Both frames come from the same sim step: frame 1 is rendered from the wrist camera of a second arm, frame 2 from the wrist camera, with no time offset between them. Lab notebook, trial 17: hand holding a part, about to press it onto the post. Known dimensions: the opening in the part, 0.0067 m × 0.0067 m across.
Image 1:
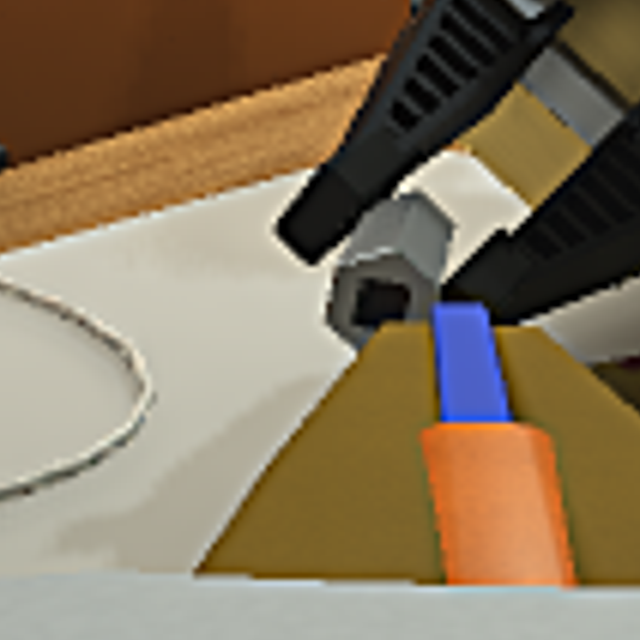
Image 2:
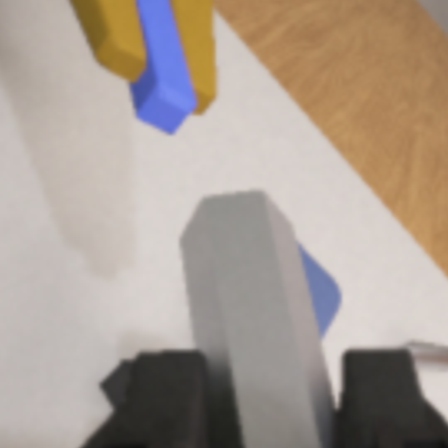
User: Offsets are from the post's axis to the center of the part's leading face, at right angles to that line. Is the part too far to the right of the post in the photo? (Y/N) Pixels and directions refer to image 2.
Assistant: Y

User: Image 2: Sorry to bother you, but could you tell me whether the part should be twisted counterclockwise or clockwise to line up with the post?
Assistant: Clockwise

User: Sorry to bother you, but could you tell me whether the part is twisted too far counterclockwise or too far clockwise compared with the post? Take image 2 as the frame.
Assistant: Counterclockwise

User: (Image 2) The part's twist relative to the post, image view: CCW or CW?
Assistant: CCW

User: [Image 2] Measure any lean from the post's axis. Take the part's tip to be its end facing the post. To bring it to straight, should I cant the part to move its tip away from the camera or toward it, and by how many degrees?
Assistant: Tip toward the camera, 3.3°

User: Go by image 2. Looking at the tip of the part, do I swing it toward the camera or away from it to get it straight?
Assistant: Toward

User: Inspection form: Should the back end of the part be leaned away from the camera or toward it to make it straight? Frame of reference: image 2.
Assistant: The back end should be leaned 3.3° away from the camera.

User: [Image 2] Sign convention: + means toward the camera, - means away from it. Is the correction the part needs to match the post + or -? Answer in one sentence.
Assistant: The correction is +.

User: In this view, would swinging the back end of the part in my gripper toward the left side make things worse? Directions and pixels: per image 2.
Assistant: Yes

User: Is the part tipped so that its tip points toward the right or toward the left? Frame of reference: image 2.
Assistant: Its tip points toward the right.
